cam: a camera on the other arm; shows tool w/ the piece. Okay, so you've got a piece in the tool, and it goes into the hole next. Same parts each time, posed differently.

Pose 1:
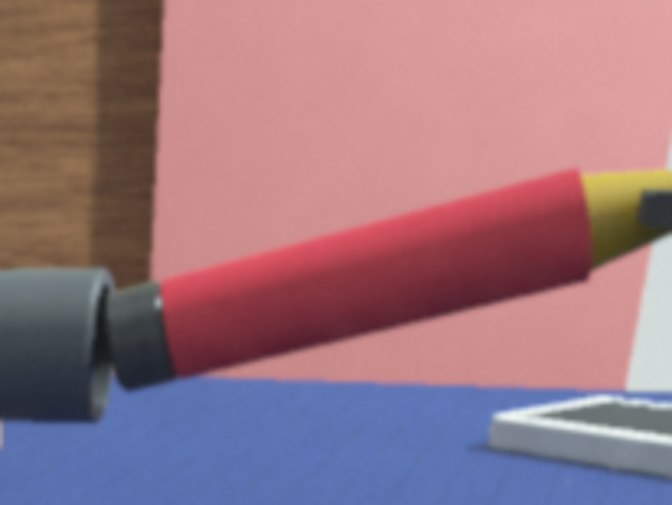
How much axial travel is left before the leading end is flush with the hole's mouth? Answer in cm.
0.26 cm

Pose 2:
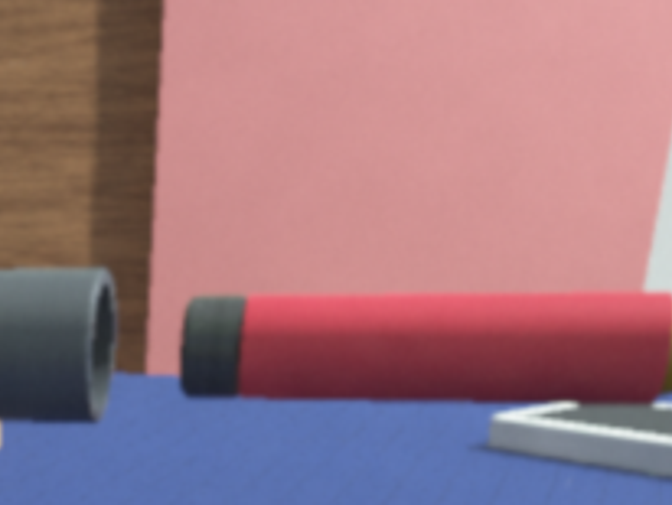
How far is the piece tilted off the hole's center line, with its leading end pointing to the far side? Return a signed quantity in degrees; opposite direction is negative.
0
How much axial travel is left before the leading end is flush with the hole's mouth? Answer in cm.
1.45 cm

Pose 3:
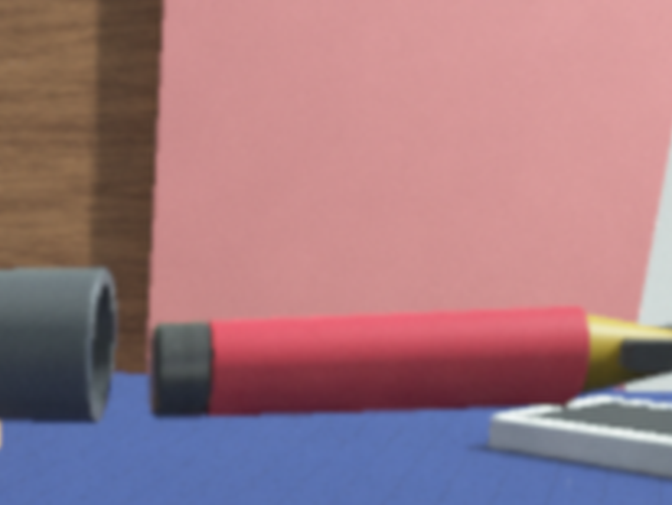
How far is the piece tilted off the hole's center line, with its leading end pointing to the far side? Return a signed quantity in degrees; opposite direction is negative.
-13
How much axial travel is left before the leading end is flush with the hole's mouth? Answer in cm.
0.72 cm

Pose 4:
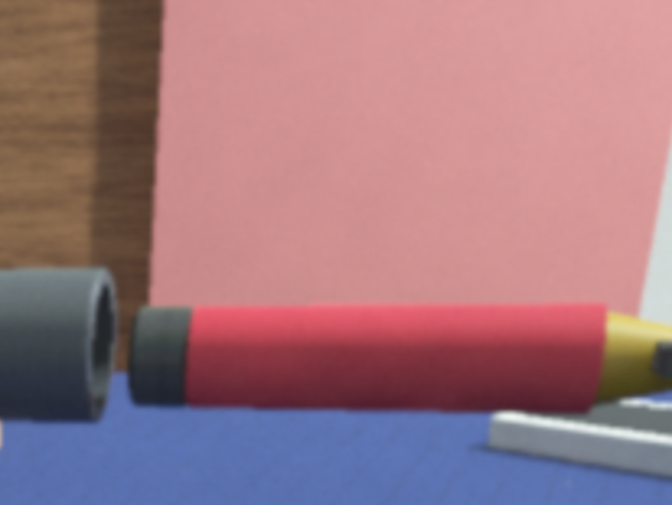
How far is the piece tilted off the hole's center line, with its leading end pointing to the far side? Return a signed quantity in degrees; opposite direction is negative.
0
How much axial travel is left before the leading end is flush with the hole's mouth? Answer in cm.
0.57 cm

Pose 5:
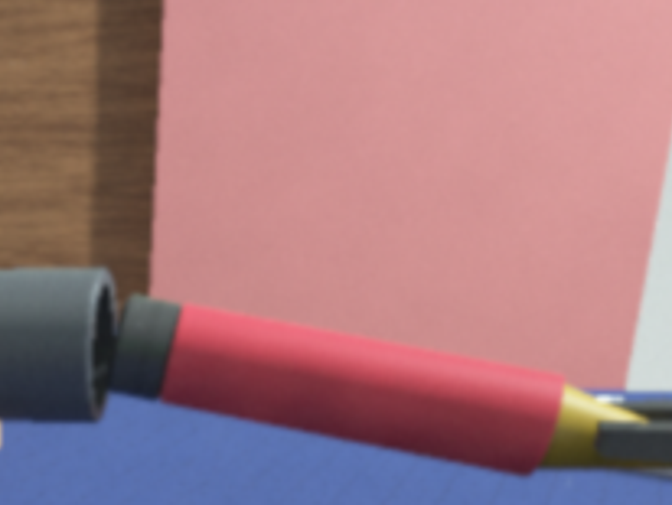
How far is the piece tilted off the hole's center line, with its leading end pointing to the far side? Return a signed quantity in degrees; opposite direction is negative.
-5
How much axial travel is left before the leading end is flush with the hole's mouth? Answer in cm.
0.20 cm

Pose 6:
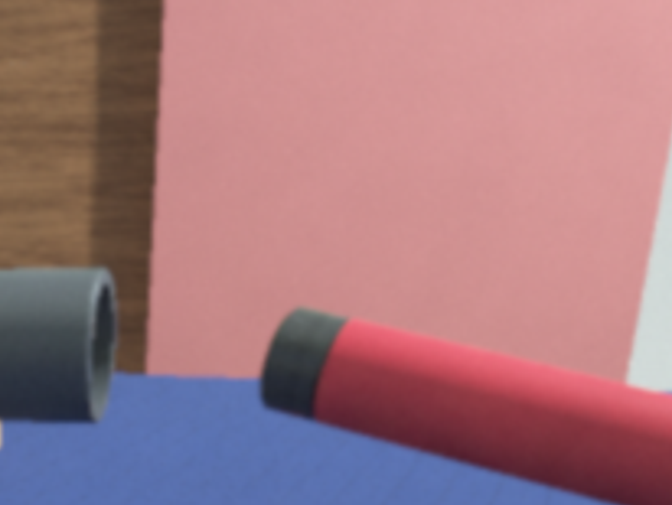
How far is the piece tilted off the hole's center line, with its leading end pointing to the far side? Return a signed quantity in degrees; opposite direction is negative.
14
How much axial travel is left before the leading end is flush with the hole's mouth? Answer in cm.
3.04 cm

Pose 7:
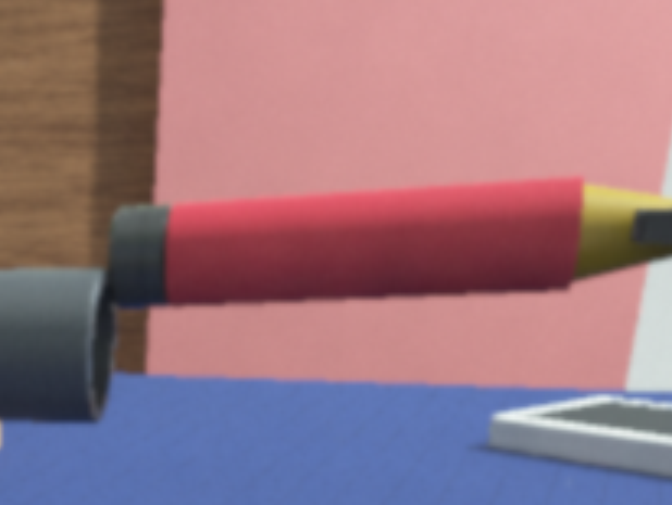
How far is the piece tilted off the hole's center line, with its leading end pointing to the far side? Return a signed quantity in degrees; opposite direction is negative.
1
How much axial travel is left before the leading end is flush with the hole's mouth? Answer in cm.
0.05 cm

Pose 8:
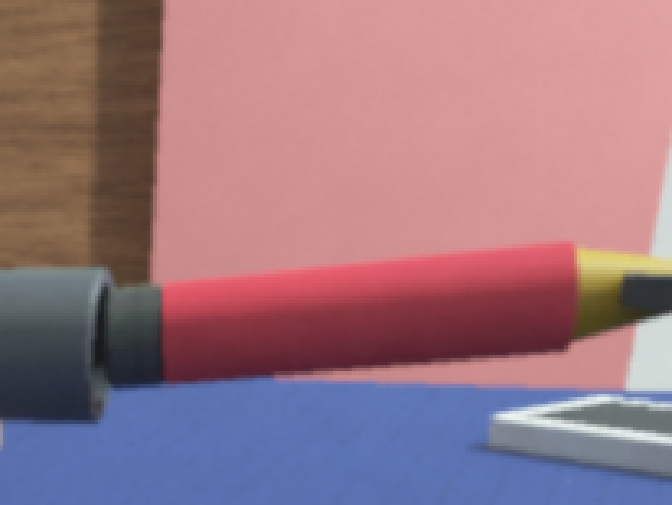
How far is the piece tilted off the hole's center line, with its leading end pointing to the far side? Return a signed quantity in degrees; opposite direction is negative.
-4
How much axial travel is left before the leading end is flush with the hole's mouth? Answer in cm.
0.10 cm
